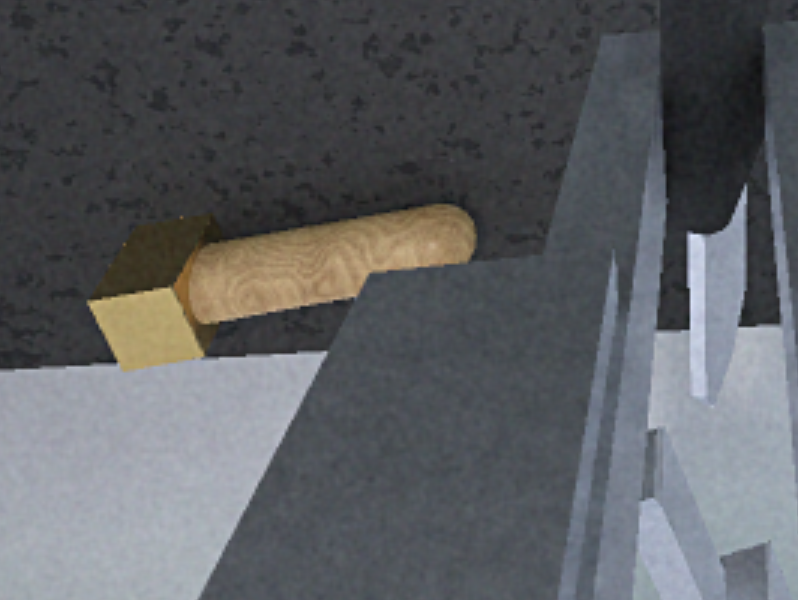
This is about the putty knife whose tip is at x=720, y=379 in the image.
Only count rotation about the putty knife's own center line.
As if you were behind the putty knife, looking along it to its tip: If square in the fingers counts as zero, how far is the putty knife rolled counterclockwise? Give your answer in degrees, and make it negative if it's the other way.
-18
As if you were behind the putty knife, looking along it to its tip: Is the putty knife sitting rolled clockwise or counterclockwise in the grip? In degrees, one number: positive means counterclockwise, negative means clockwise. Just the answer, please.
-18
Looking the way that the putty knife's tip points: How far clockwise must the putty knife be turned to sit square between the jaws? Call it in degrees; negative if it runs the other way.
-18
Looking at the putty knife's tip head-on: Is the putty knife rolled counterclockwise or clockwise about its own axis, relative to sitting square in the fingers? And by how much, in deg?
18° counterclockwise
